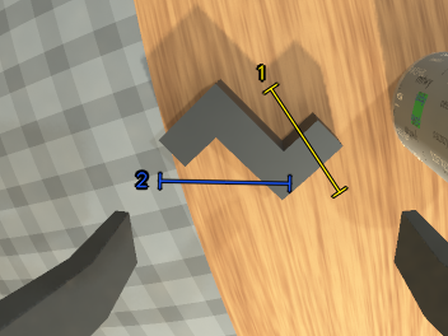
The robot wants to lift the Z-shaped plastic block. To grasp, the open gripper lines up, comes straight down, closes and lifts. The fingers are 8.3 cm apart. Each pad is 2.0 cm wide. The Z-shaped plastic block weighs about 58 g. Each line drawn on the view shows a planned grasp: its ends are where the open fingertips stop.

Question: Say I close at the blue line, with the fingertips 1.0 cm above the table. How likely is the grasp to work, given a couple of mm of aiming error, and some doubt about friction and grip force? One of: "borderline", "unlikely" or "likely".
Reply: unlikely
